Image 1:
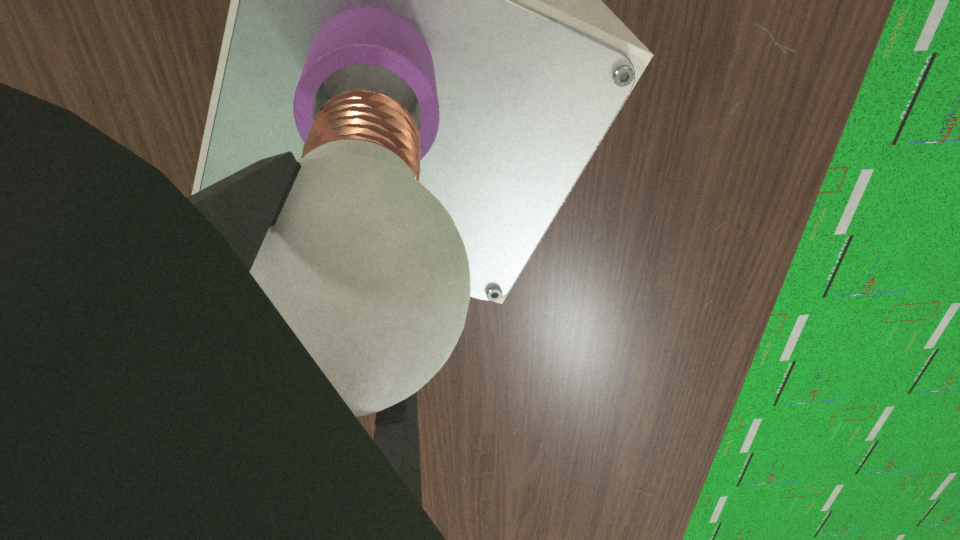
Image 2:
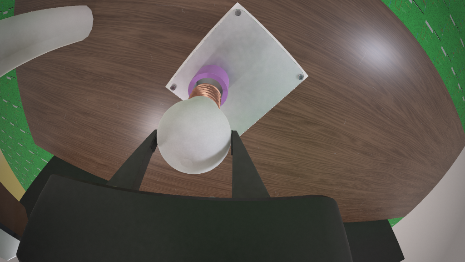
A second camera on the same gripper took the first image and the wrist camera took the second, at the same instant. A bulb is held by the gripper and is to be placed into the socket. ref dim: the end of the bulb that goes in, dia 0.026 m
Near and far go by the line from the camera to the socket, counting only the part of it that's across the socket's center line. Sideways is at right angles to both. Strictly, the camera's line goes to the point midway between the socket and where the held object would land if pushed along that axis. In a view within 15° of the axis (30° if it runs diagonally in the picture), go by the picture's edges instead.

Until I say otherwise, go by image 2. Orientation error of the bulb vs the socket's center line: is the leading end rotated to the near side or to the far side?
near side
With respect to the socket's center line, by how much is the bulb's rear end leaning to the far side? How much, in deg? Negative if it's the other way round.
2
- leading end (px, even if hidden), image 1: (366, 138)
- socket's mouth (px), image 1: (367, 117)
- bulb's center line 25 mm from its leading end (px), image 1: (357, 194)
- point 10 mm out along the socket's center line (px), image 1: (366, 134)
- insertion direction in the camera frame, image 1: [-0.10, -0.62, 0.78]
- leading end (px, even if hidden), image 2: (206, 96)
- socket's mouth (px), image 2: (207, 92)
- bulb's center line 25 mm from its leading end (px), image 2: (201, 111)
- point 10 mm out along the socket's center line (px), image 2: (206, 96)
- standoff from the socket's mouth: 11.4 mm
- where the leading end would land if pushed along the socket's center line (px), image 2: (208, 92)
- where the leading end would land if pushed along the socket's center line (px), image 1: (368, 118)
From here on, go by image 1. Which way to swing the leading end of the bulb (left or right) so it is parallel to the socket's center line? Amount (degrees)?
2° left
